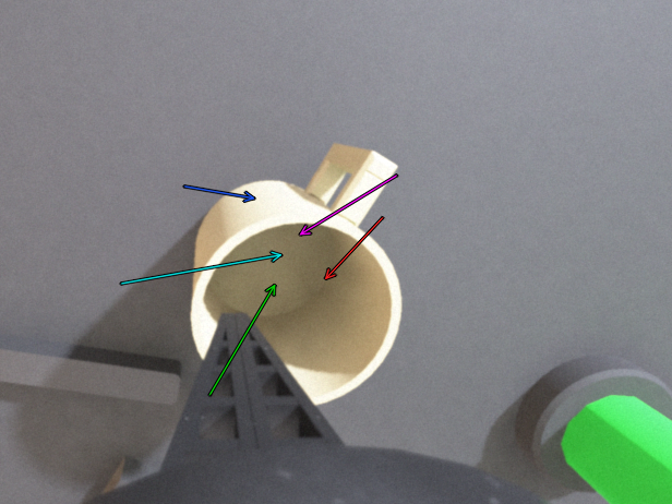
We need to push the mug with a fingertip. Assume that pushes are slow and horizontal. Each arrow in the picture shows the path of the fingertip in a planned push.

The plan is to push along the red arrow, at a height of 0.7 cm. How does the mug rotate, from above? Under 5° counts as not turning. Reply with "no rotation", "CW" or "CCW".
CW
